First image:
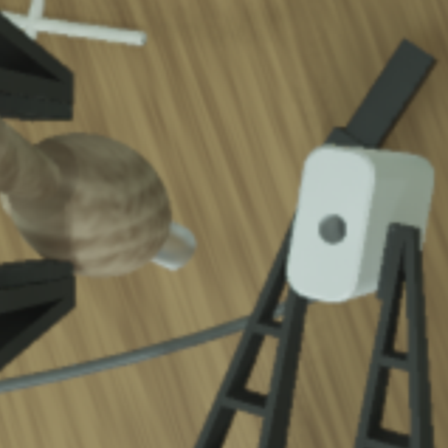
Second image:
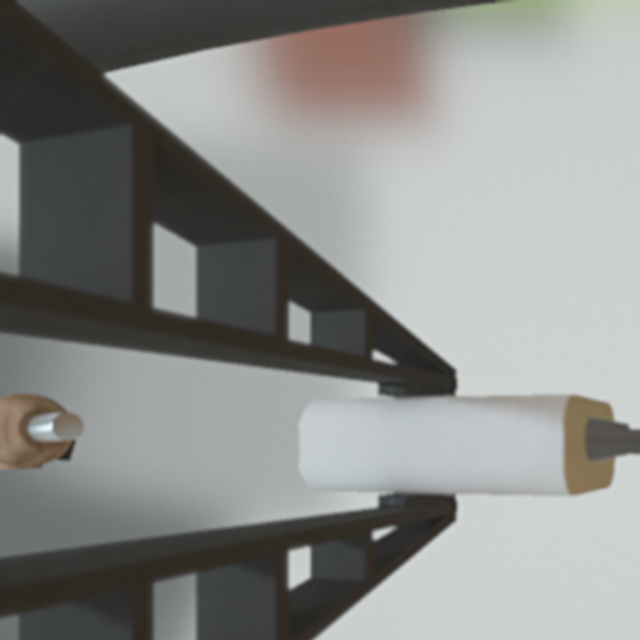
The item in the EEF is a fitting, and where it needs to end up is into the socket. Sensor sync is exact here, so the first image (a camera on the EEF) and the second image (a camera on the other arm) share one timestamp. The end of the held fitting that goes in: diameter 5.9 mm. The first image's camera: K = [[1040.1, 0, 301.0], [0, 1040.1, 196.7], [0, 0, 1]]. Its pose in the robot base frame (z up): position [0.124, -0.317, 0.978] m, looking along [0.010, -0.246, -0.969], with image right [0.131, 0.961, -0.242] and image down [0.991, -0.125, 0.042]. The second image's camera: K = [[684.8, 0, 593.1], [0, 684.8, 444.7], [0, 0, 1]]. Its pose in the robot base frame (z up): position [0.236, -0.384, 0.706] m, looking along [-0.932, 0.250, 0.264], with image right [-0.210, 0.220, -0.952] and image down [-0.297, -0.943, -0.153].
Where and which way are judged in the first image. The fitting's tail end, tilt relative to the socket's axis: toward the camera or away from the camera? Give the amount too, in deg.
3.1° toward
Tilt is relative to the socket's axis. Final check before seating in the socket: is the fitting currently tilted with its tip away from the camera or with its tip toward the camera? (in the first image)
It is tilted with its tip 3.1° away from the camera.
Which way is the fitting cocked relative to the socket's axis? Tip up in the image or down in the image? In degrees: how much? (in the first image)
16.1° down
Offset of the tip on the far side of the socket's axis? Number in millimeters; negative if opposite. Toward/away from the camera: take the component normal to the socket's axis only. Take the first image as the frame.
-3
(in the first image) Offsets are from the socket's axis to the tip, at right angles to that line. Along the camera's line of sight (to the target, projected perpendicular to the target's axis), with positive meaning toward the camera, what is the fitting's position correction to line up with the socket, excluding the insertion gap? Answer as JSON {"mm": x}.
{"mm": -3}
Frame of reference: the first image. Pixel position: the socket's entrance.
(332, 229)
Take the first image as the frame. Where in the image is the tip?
(176, 247)
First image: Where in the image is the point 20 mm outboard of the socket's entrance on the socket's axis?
(292, 233)
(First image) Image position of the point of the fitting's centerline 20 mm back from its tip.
(99, 209)
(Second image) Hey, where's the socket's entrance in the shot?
(351, 439)
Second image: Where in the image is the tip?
(68, 426)
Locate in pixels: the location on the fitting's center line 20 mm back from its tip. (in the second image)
(27, 430)
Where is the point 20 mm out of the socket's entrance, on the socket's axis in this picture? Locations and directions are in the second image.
(257, 440)
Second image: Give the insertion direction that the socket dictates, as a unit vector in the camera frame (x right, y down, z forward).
[0.96, 0.00, -0.27]
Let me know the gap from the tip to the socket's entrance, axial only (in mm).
67
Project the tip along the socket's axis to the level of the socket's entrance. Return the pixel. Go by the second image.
(353, 423)
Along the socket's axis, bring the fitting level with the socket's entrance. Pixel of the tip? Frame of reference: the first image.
(347, 229)
